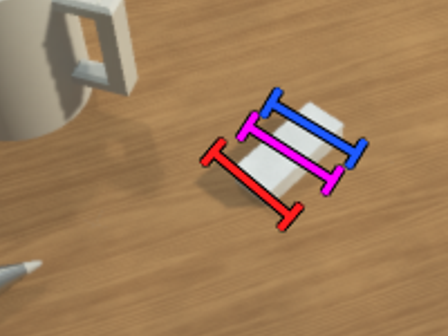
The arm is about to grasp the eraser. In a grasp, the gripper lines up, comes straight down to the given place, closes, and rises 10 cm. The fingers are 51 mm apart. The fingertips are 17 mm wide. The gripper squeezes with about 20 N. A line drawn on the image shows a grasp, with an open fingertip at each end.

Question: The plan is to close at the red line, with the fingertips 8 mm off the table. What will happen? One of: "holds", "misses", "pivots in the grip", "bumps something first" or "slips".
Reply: holds
